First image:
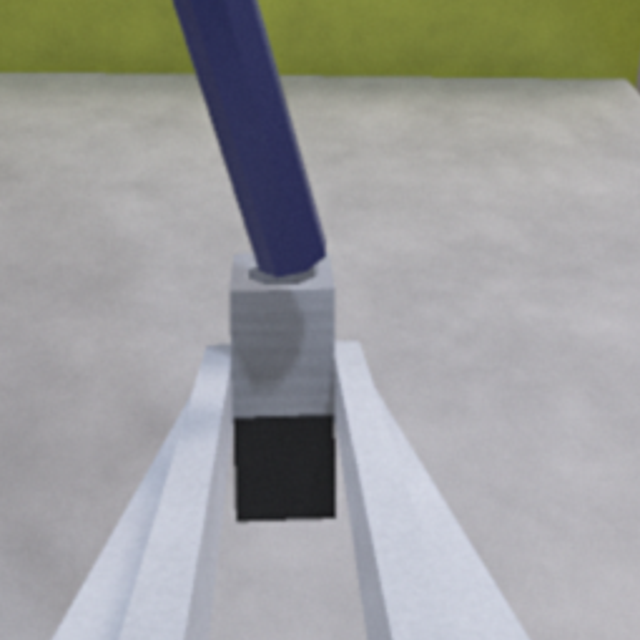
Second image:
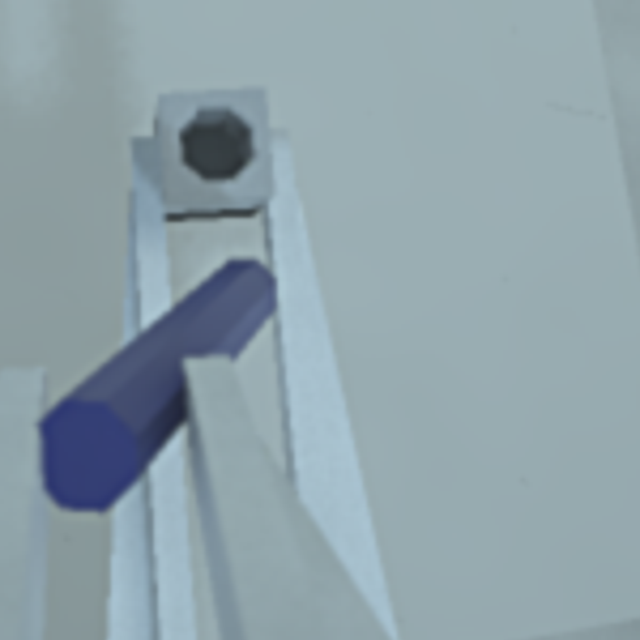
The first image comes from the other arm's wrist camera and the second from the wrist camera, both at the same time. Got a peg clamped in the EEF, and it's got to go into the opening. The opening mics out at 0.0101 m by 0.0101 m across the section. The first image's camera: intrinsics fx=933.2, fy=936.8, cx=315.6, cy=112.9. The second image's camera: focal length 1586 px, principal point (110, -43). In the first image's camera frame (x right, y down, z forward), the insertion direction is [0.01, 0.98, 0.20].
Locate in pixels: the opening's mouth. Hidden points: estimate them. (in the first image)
(281, 270)

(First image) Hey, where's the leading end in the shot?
(293, 256)

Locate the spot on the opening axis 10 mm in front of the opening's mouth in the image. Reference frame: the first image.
(280, 207)

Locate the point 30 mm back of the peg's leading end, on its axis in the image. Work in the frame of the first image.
(227, 39)

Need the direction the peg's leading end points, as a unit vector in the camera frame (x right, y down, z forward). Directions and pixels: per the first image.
[0.25, 0.90, 0.37]

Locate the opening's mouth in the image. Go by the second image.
(216, 144)

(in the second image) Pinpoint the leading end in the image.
(244, 291)

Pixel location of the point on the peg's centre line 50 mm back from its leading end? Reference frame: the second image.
(168, 369)

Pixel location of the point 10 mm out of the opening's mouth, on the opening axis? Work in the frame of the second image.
(221, 134)

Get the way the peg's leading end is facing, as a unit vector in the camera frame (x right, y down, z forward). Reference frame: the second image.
[0.24, 0.05, 0.97]

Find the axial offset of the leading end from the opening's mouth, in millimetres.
10 mm

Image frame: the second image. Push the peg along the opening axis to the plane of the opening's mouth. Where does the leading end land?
(238, 294)

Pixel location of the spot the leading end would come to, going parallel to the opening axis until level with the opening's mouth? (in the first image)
(294, 329)

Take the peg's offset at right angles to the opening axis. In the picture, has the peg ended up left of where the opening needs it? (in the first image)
No

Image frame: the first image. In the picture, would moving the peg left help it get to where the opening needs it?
Yes

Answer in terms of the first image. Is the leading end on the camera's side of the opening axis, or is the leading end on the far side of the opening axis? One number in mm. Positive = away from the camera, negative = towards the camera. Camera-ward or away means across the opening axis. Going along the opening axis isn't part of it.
-21

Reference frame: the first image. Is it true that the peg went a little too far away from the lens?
No

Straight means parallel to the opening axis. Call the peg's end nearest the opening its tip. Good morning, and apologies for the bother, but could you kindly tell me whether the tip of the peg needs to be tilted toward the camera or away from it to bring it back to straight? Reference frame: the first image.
Toward

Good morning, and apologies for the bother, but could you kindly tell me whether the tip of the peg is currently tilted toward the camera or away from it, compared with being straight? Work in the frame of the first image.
Away

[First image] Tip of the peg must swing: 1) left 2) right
1
